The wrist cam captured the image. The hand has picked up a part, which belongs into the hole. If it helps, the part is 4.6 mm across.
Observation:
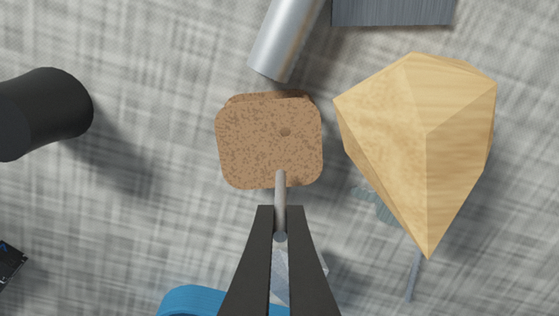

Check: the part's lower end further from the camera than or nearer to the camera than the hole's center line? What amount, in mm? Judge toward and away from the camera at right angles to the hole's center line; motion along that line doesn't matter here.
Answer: 17.3 mm further
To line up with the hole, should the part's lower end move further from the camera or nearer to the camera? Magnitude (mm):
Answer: 17.3 mm nearer
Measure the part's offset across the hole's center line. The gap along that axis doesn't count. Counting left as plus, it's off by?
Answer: 2.4 mm
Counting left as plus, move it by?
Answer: -2.4 mm
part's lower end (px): (280, 173)
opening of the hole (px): (285, 132)
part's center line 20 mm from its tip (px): (280, 194)
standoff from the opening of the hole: 7.1 mm
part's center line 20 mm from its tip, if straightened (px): (280, 194)
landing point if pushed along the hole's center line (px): (280, 167)
